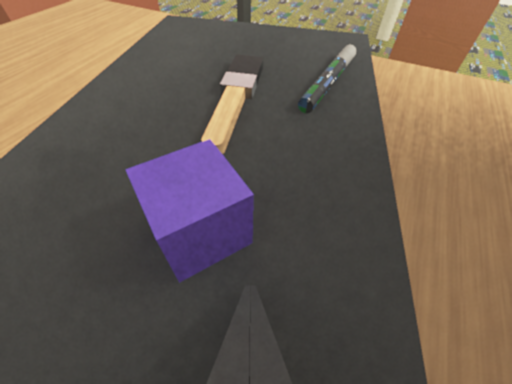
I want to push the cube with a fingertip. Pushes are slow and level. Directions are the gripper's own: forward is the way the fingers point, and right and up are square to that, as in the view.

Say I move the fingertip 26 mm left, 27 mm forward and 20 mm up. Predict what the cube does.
It slides along with almost no turn.
